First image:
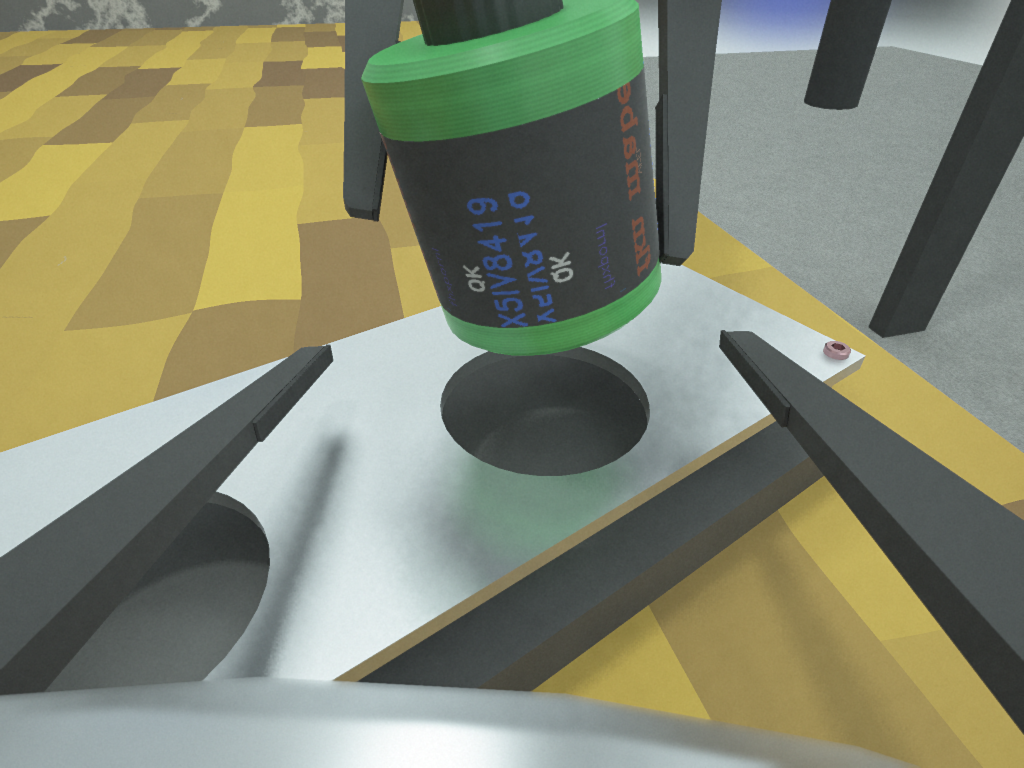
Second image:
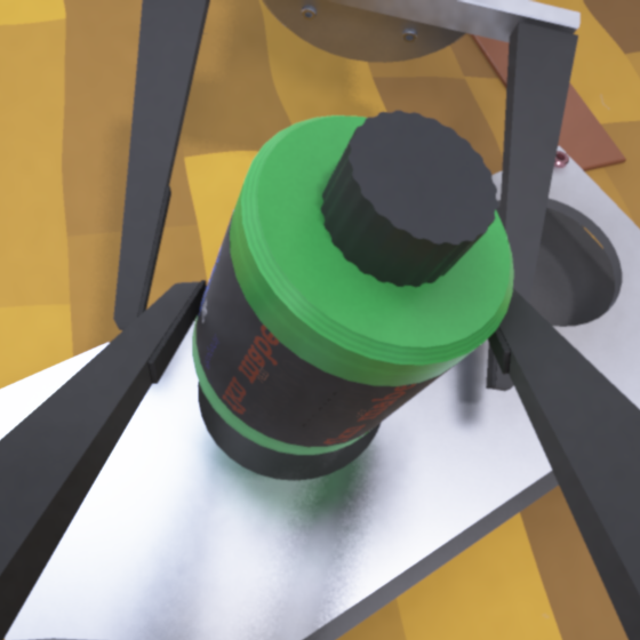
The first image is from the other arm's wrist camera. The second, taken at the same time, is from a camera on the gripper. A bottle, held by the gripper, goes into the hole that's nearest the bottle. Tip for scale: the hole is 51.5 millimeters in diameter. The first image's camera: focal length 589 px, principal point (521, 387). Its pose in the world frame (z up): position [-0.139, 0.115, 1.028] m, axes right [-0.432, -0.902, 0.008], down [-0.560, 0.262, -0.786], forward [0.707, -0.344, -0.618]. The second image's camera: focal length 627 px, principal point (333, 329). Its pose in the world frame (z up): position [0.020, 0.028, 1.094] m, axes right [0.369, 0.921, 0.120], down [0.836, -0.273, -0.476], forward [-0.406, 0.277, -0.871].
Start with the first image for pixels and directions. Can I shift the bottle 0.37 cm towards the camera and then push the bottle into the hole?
No. Tilt the bottle's top 13° right, pivoting on its lower end. Then make that move, and guide it straight in.
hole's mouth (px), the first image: (544, 399)
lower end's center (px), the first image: (552, 296)
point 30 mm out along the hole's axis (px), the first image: (549, 292)
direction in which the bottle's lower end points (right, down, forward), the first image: [0.22, 0.77, 0.60]
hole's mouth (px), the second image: (293, 386)
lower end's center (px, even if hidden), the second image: (295, 355)
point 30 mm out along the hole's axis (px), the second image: (302, 335)
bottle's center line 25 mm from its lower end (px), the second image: (332, 304)
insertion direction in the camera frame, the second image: [-0.12, 0.48, 0.87]
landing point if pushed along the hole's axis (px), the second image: (288, 399)
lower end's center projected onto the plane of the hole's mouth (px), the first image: (547, 390)
